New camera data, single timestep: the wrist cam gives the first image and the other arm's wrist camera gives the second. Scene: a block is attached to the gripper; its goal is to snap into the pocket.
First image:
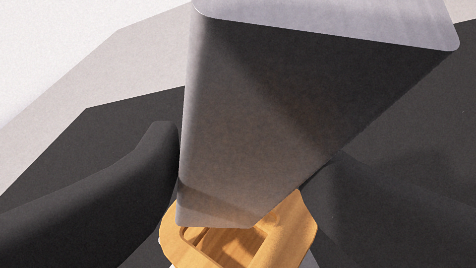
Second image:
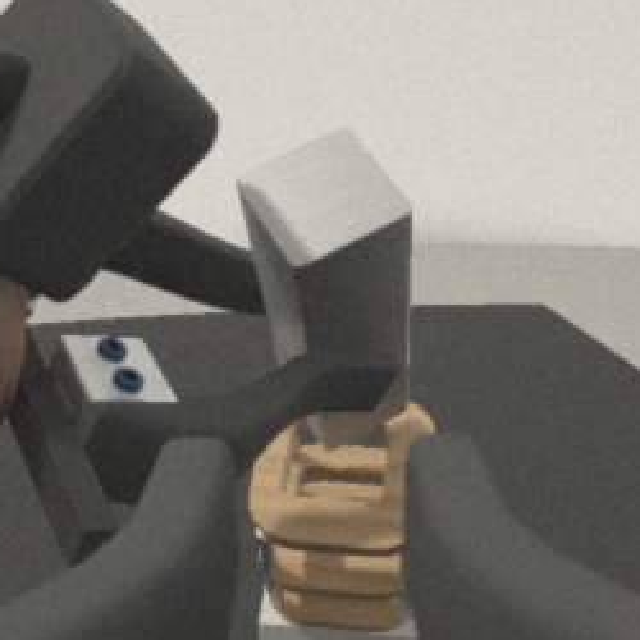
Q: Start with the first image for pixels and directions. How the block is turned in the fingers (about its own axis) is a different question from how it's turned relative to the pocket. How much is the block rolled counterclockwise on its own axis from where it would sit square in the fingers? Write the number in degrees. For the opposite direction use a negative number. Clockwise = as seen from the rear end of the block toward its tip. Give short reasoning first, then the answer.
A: Across its tip, its midline runs from (177, 186) to (252, 190)
Square in the fingers, that would run from (177, 187) to (252, 190)
So it's rolled about 1° clockwise
Answer: -1
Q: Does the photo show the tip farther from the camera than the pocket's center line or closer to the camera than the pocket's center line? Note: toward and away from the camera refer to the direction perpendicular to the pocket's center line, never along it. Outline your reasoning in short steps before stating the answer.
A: The first image: tip at (216, 188), pocket at (230, 224)
The second image: tip at (345, 394), pocket at (337, 456)
Let g be the gap along the axis, d the offset away from the first image's camera, and s the offset to the right in the first image
s ≈ -3.9 mm
In the first image it looks 12.4 mm out along the axis: 0.33 g + 0.94 d + 0.04 s = 12.4
In the second image it looks 17.3 mm out along the axis: 0.58 g + 0.44 d - 0.68 s = 17.3
Solving: g = 20.6 mm, d = 6.1 mm
Answer: Farther
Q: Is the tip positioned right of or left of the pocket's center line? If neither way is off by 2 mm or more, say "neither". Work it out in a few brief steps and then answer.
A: Tip at (216, 188), pocket at (230, 224)
Gap along the axis ≈ 20.6 mm
Pushed straight in, it lands at (219, 210)
Its miss has a component of 9.7 px left
Scale that way ≈ 2.51 px/mm
Offset = 9.7 / 2.51 = 3.9 mm
Answer: Left
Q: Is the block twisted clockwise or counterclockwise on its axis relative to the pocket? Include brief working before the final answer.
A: Across its tip, its midline runs from (177, 186) to (252, 190)
Matched to the pocket, that would run from (186, 166) to (246, 212)
So it's rolled about 36° counterclockwise
Answer: Counterclockwise
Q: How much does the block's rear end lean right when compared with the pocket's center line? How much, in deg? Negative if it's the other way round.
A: 10
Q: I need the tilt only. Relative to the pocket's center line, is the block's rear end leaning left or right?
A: Right
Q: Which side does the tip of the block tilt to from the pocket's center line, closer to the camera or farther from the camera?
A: Farther
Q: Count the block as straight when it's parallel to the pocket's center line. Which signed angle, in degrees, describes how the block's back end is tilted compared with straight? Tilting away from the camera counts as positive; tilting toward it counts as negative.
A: -9°
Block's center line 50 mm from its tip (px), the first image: (245, 120)
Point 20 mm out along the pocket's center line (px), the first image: (228, 204)
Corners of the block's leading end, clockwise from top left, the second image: (281, 380), (362, 337), (410, 409), (327, 454)
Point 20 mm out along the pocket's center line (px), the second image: (335, 414)
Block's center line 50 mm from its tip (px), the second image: (334, 299)
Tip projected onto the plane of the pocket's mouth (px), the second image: (346, 438)
